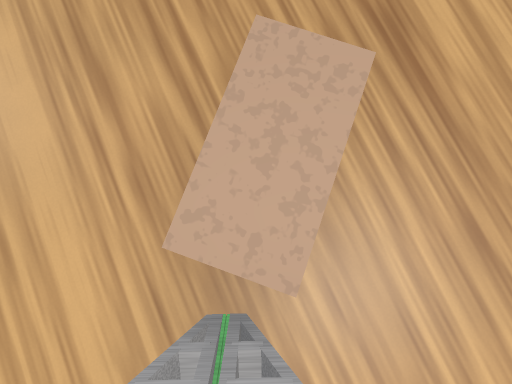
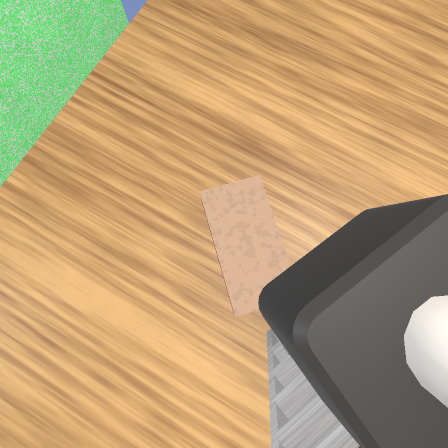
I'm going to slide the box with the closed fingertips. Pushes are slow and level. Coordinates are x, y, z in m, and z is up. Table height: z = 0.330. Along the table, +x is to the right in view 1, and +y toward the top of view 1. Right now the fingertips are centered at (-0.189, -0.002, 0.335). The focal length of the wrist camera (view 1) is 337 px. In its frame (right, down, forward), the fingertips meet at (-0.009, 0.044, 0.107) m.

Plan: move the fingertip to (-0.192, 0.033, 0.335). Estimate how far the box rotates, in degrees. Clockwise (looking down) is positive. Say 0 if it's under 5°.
11
